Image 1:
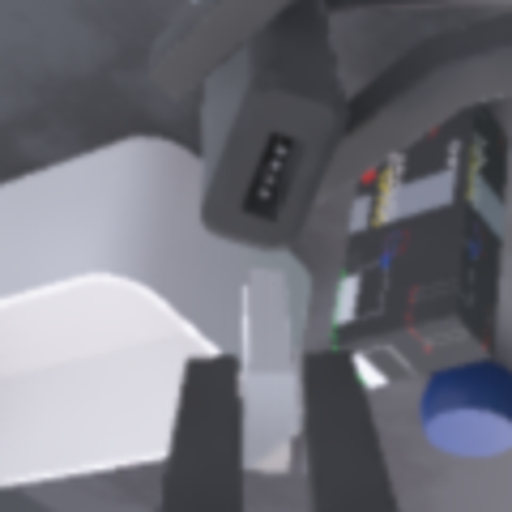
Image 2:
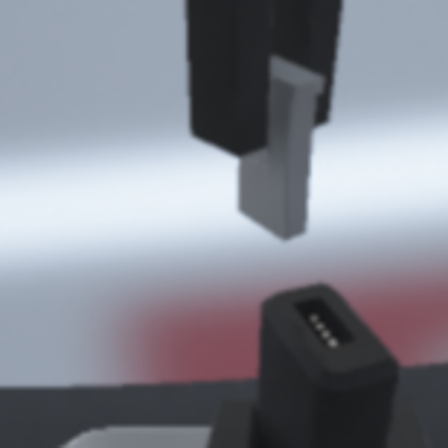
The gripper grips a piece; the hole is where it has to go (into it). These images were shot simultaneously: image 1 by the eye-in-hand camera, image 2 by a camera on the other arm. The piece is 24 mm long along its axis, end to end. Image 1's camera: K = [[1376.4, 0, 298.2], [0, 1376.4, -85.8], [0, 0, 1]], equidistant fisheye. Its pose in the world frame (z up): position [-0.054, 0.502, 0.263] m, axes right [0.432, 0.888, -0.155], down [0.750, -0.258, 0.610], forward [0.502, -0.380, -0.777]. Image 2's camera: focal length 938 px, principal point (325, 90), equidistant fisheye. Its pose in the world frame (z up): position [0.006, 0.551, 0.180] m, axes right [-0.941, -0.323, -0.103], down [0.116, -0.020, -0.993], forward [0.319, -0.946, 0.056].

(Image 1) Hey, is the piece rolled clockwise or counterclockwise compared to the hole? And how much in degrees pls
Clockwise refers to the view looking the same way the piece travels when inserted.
16 degrees counterclockwise
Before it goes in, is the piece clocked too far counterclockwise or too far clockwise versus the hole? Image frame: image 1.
counterclockwise
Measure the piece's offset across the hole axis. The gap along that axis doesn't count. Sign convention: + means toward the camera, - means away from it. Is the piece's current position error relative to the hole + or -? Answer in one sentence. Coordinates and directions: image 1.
The error is -.
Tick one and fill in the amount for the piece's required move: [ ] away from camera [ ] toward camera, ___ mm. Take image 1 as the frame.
Toward camera, 12.6 mm
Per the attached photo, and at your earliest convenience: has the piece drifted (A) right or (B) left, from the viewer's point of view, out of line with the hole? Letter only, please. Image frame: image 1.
B
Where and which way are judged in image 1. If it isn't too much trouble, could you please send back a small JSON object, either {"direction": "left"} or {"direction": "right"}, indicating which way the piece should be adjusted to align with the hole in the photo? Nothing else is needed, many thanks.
{"direction": "right"}
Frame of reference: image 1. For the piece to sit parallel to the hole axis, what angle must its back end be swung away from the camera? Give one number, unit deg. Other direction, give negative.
-1
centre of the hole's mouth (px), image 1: (273, 177)
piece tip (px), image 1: (263, 308)
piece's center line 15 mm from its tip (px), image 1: (266, 378)
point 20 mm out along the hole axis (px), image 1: (279, 254)
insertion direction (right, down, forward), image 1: [-0.05, -0.23, 0.97]
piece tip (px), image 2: (271, 222)
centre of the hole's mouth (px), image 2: (323, 321)
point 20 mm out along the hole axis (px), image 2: (333, 196)
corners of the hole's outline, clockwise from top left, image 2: (291, 303), (321, 296), (358, 340), (326, 348)
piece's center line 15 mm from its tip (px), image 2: (275, 126)
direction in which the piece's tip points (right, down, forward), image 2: [-0.07, 0.93, 0.36]
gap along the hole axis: 9.7 mm
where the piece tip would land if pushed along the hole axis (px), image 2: (268, 279)
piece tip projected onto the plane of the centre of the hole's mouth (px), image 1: (261, 270)
